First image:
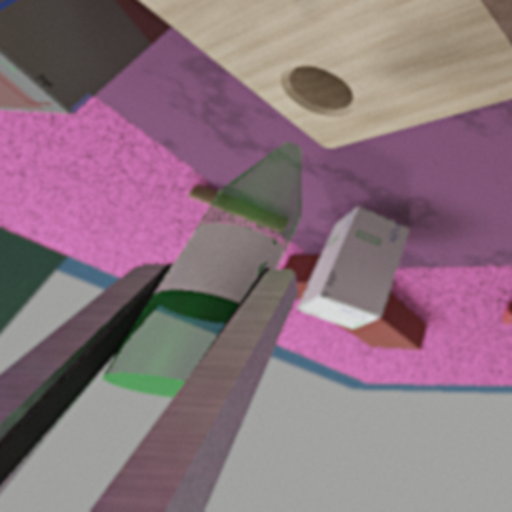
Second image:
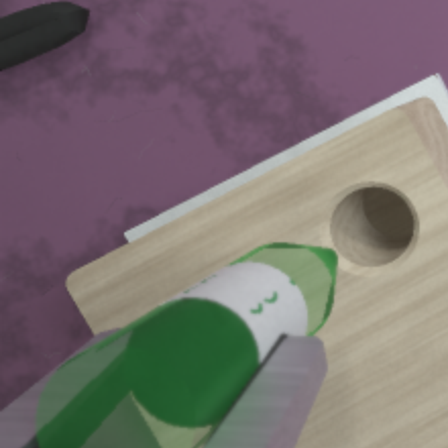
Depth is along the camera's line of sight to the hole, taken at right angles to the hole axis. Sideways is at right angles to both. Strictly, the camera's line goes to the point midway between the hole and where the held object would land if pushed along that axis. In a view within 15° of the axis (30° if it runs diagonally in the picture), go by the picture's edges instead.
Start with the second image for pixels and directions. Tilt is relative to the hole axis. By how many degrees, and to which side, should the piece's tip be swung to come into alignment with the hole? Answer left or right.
4 degrees, left

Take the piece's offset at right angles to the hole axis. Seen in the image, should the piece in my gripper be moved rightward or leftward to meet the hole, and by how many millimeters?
Rightward, 1.8 mm

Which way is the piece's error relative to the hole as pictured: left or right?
Left

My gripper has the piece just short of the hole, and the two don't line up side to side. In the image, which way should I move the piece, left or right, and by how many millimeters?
Right, 1.8 mm
